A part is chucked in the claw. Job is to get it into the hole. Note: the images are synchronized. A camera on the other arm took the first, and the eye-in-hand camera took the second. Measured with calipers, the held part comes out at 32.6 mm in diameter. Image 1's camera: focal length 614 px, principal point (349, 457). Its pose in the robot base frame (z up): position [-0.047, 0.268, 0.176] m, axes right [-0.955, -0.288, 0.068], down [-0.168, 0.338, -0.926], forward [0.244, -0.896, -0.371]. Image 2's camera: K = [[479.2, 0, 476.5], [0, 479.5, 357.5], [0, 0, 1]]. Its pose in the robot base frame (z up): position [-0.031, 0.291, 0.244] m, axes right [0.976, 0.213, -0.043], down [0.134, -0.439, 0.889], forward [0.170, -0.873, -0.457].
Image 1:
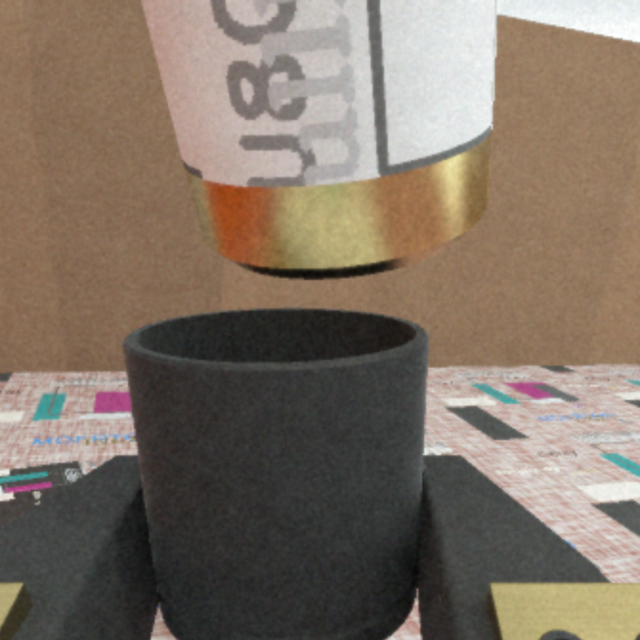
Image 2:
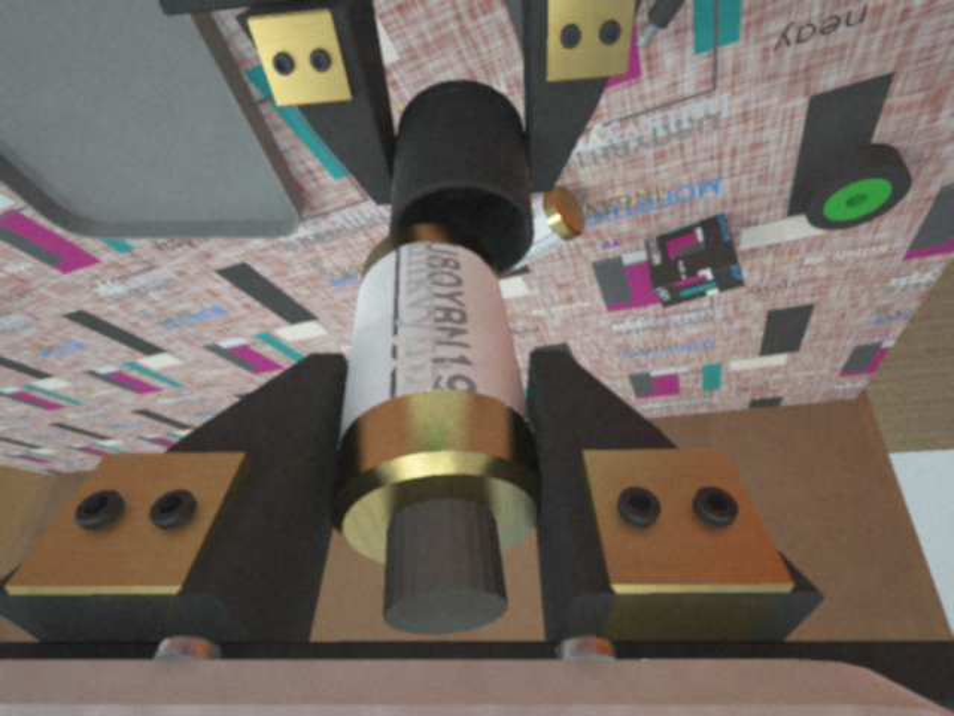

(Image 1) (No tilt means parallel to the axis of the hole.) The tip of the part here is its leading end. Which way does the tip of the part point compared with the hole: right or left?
Right
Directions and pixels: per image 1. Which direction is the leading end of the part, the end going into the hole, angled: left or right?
right
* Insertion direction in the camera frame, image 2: [-0.02, -0.88, 0.47]
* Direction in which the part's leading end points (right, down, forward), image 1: [0.10, 0.76, 0.64]
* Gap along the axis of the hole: 11.9 mm
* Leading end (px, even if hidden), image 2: (430, 281)
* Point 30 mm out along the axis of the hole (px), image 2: (463, 342)
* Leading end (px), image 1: (344, 227)
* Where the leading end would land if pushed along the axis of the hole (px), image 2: (431, 243)
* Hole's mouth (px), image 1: (279, 330)
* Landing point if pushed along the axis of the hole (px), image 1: (345, 329)
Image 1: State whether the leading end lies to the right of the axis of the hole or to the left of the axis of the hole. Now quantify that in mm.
Right, 8.1 mm
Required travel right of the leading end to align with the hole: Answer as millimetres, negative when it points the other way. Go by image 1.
-8.1
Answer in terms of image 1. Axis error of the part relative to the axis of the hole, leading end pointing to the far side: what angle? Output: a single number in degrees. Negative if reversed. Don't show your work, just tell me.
17
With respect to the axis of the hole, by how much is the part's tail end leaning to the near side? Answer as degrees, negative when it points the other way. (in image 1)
17
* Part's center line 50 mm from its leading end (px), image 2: (438, 451)
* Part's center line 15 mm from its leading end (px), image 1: (329, 79)
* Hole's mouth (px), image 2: (462, 239)
